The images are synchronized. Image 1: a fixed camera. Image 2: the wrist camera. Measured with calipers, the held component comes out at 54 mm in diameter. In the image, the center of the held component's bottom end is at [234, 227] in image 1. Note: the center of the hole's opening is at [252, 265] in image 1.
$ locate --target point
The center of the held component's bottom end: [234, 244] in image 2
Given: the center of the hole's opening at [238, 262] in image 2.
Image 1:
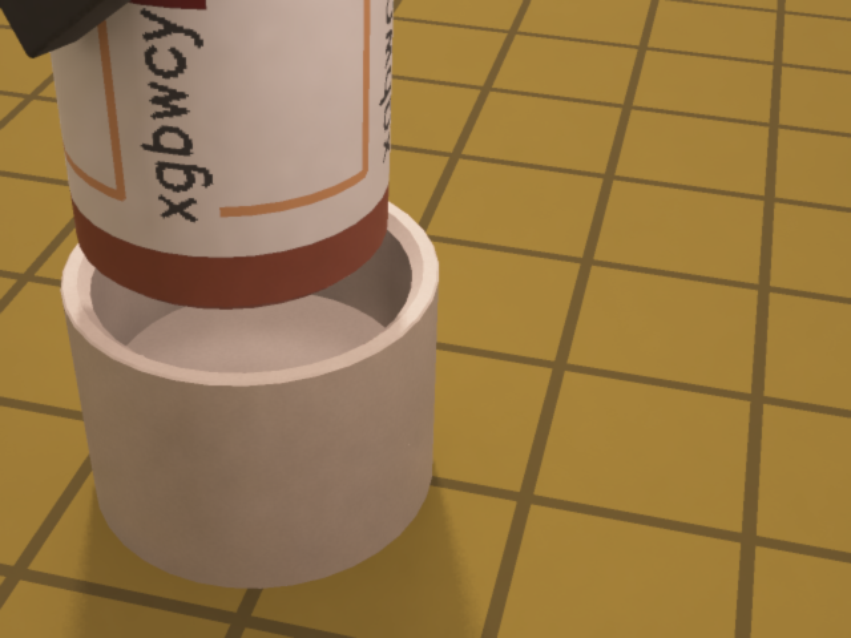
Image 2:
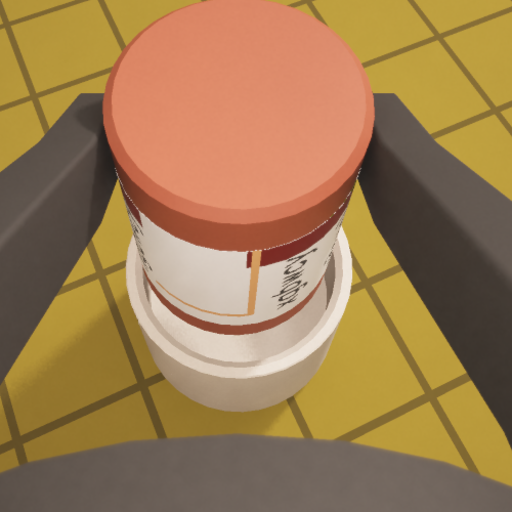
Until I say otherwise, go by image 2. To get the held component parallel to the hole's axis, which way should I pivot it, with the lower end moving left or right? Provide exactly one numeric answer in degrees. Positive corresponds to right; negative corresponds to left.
1
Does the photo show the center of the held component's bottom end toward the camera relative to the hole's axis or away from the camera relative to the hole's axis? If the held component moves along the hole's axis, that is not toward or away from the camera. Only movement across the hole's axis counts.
Away
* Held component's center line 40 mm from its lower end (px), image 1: [222, 12]
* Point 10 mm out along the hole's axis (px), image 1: [249, 218]
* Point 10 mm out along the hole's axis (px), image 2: [239, 249]
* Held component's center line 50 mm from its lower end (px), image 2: [237, 159]
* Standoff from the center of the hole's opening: 7.8 mm
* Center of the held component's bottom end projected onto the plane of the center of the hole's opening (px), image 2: [234, 254]
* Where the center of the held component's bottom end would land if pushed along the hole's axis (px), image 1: [237, 264]
